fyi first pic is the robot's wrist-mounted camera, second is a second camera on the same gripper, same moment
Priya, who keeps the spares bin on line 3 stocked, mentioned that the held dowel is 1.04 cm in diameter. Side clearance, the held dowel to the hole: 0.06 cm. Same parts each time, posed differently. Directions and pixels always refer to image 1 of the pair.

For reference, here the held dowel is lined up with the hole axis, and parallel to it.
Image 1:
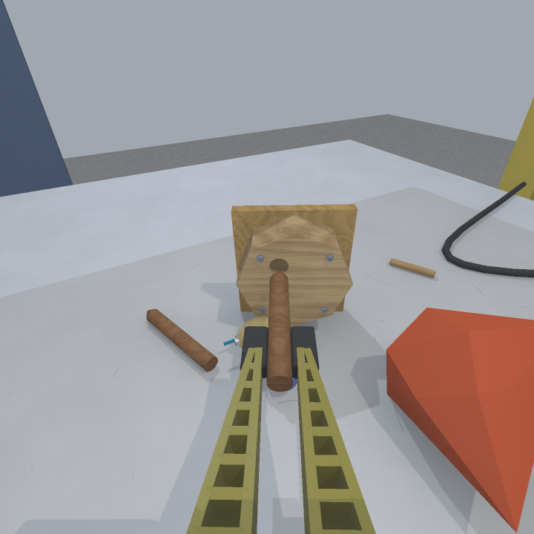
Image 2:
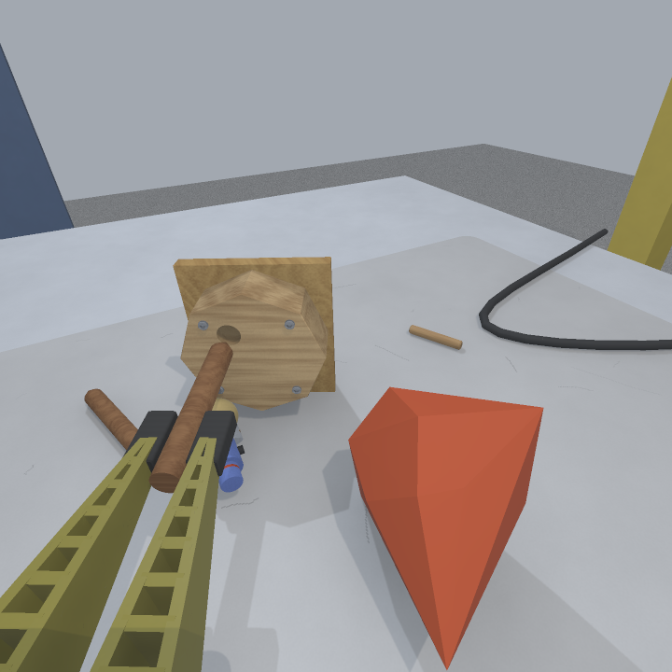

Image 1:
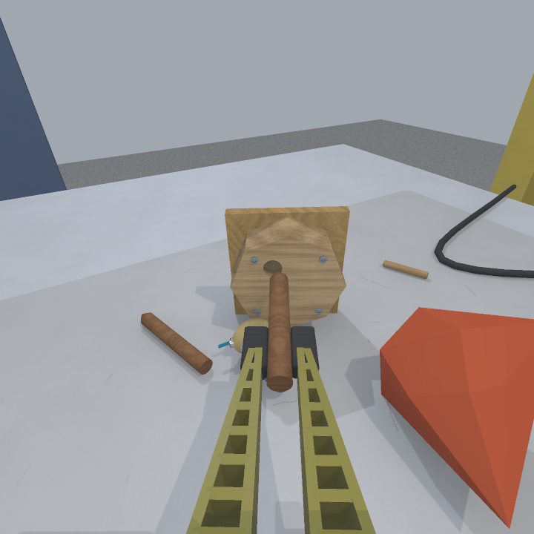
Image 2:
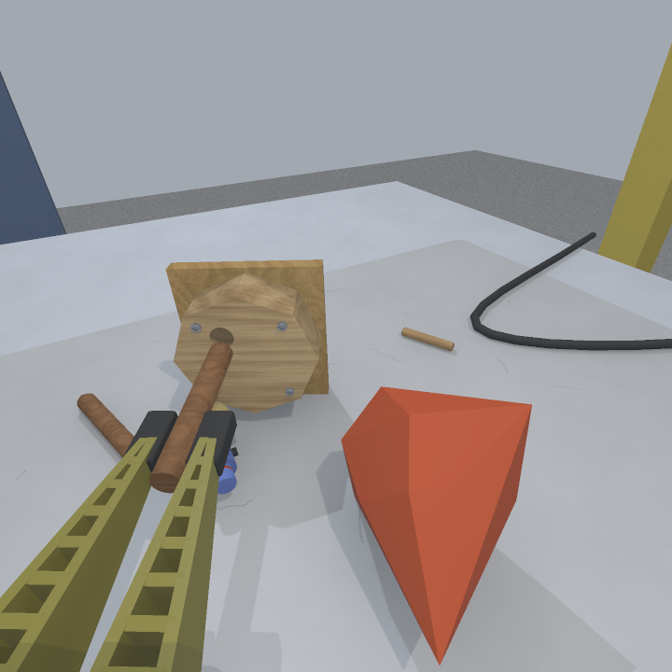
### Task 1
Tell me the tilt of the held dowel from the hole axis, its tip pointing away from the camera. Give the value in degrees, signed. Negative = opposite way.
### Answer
-1
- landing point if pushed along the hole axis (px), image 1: (278, 266)
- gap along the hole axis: 0.0074 m

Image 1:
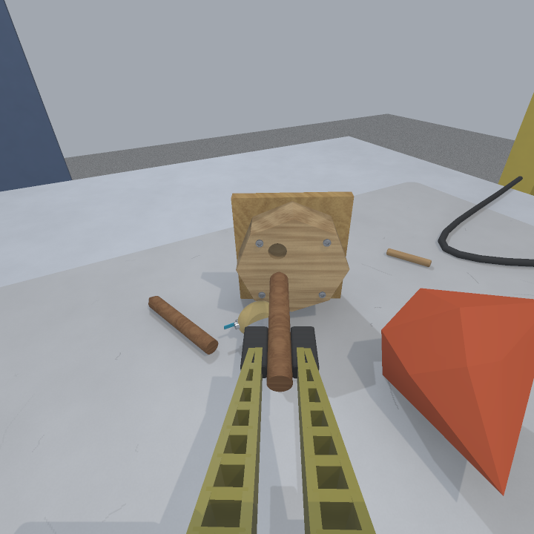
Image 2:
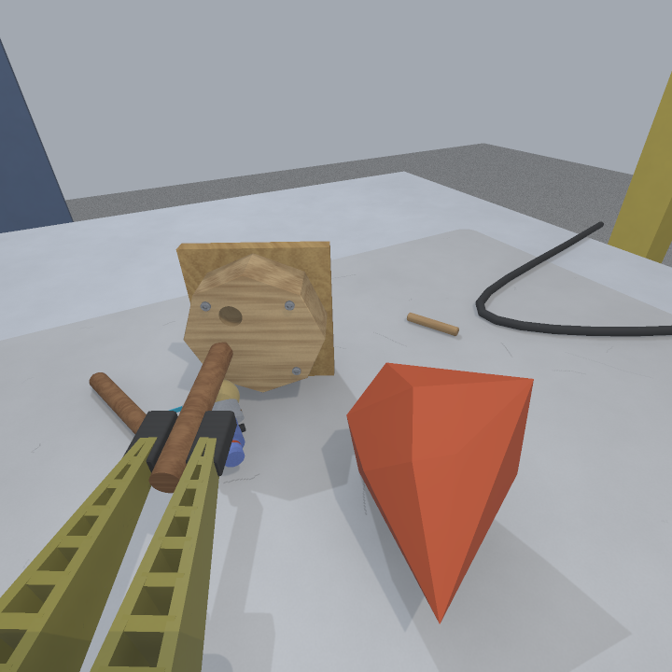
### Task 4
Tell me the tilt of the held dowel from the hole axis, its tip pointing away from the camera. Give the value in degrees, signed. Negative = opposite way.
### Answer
0
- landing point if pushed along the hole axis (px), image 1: (278, 257)
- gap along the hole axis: 0.0171 m

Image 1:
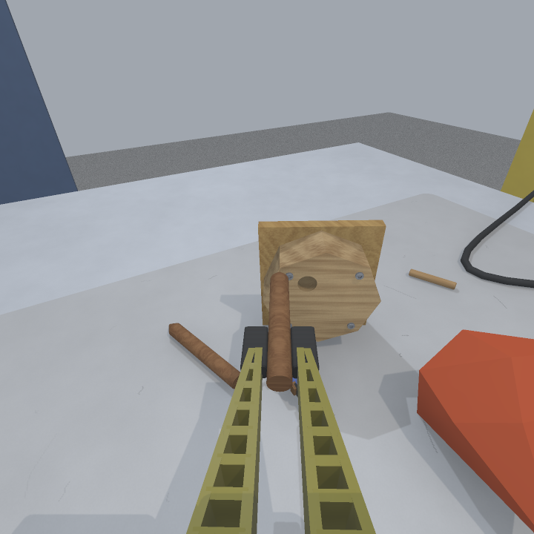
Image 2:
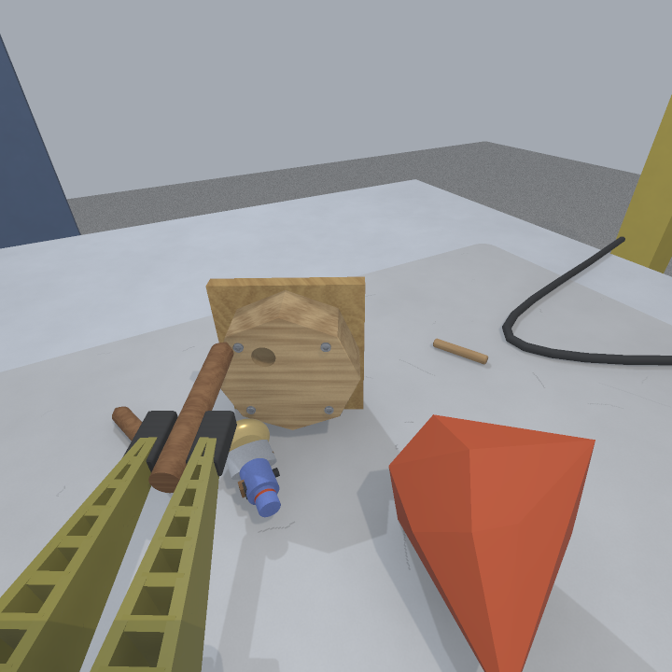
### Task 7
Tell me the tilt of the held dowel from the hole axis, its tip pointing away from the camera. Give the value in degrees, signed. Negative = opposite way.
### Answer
0
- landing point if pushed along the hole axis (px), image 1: (279, 273)
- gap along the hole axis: 0.0002 m

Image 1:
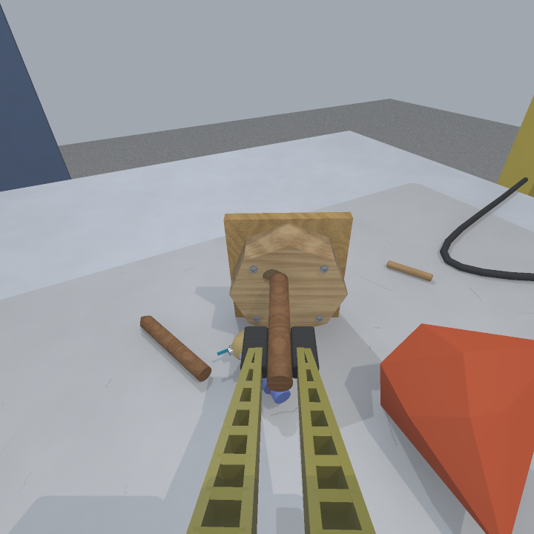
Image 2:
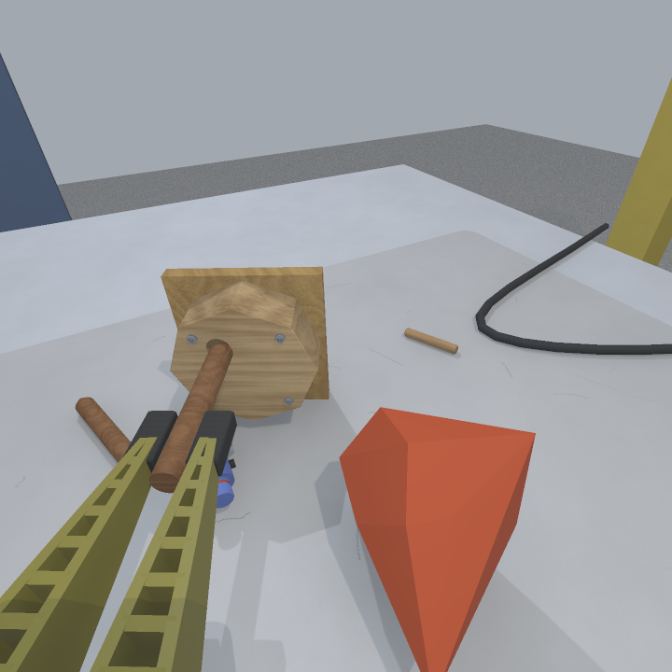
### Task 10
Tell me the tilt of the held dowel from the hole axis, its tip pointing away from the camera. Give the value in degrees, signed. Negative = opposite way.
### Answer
2
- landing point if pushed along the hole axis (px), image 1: (278, 272)
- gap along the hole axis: 0.0005 m

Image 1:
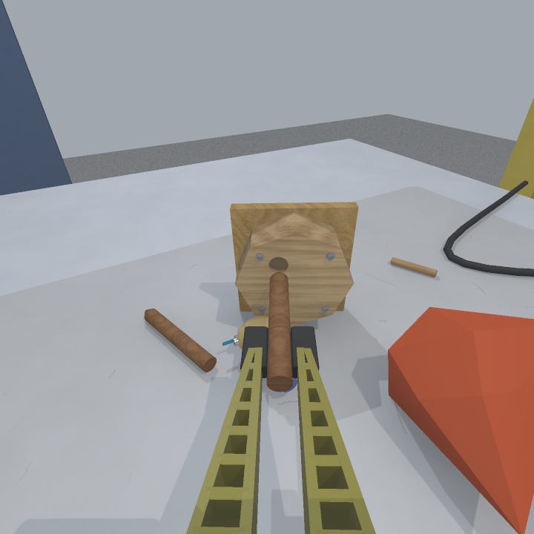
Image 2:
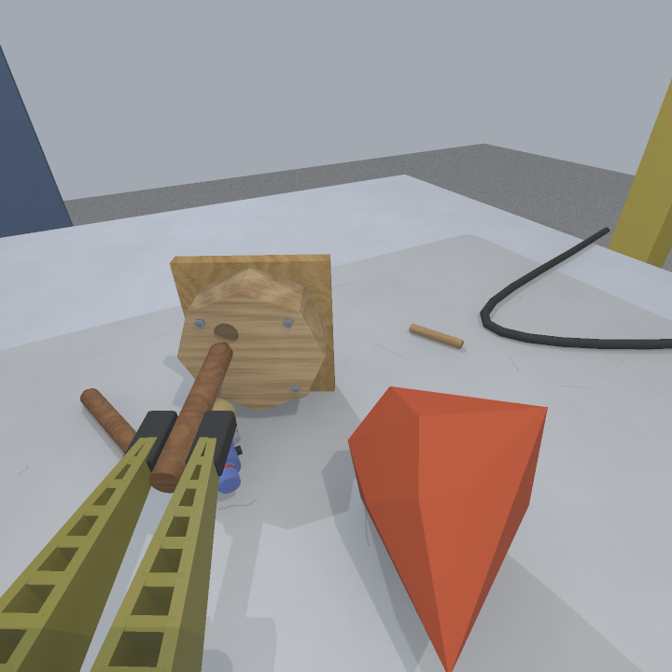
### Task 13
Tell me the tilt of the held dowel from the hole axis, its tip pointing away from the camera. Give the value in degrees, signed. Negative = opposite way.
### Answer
0
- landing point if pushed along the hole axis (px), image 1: (278, 268)
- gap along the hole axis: 0.0048 m
